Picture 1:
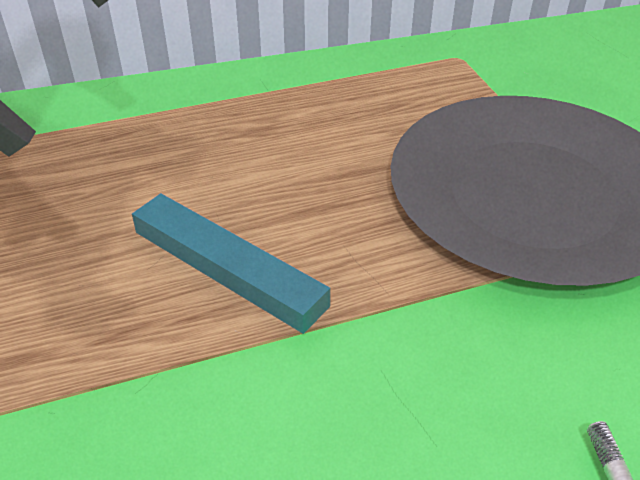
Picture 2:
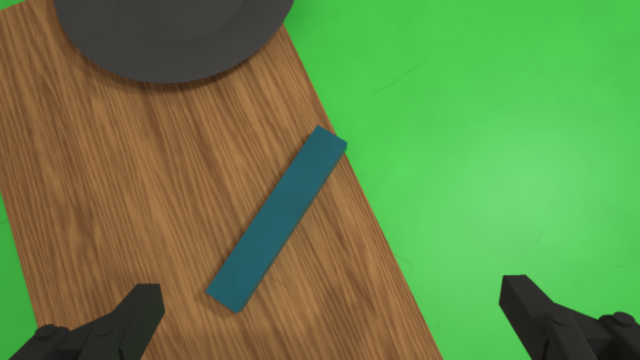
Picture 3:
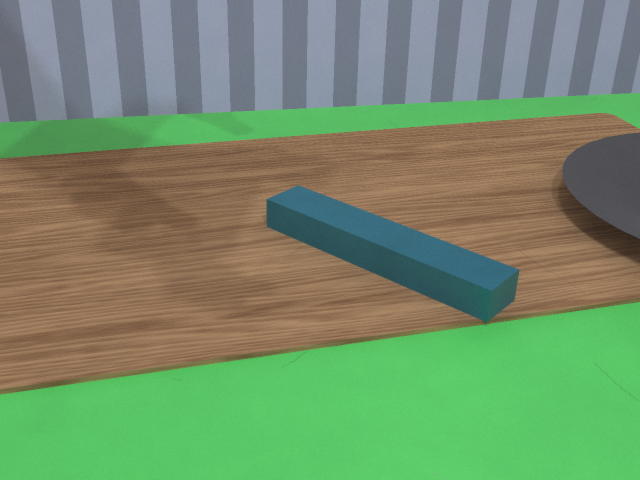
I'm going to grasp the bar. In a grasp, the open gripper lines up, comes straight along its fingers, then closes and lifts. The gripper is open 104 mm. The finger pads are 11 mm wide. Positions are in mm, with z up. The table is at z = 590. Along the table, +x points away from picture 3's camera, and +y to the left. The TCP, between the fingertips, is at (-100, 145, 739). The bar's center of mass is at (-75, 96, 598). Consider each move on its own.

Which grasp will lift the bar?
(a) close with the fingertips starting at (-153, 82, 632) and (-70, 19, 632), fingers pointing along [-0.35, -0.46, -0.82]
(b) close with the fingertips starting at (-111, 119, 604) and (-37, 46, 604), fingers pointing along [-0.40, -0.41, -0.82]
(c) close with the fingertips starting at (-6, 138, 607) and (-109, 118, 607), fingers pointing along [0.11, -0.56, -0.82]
(b)

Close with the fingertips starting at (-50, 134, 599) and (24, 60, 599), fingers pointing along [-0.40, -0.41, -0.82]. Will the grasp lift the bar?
No.

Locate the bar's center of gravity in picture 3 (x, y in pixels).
(382, 246)

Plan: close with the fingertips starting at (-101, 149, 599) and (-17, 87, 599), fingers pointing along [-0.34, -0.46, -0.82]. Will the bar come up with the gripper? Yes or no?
Yes

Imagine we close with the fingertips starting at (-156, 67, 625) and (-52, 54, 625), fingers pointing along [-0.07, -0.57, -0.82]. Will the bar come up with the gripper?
No
